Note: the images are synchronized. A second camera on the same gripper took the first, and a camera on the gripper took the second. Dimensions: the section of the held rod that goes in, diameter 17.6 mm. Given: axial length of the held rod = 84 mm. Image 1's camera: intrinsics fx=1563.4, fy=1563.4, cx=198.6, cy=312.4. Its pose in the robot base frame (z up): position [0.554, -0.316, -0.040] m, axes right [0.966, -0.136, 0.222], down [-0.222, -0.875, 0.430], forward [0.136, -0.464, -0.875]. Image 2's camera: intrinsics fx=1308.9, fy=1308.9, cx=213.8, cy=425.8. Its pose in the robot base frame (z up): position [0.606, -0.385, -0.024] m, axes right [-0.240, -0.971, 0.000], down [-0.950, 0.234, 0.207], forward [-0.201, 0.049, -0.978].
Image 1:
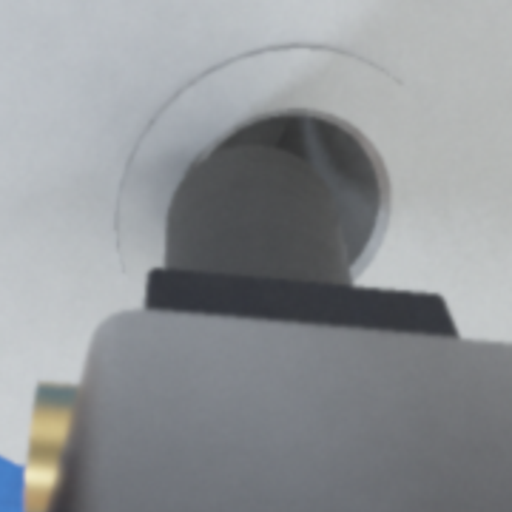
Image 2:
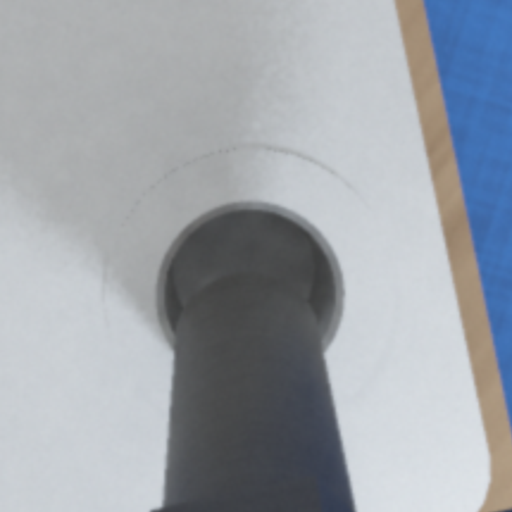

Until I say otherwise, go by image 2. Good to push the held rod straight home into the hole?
Not yet. Tilt the held rod's rear end 12.9° toward the top of the picture, pivoting on its leading end. Move the held rod 4.5 mm toward the top of the picture. Then push it straight in.
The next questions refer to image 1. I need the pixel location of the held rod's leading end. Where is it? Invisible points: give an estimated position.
(251, 220)
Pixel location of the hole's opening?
(286, 214)
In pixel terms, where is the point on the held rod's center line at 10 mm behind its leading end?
(254, 257)
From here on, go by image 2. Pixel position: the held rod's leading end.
(247, 336)
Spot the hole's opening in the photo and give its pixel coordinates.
(250, 297)
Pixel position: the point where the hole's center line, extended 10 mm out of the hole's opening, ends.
(252, 306)
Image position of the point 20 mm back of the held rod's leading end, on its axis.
(251, 401)
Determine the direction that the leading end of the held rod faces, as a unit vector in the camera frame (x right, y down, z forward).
[0.00, -0.42, 0.91]
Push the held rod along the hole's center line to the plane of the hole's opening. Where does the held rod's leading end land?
(246, 333)
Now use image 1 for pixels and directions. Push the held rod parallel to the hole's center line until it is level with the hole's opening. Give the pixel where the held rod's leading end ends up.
(245, 210)
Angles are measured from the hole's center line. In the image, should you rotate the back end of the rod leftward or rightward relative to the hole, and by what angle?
Rightward, 12.8°
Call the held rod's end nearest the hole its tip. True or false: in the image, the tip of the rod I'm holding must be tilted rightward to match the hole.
False
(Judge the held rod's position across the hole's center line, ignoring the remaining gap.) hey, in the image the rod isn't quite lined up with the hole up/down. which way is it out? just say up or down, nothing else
up
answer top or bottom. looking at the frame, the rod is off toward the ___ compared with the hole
top
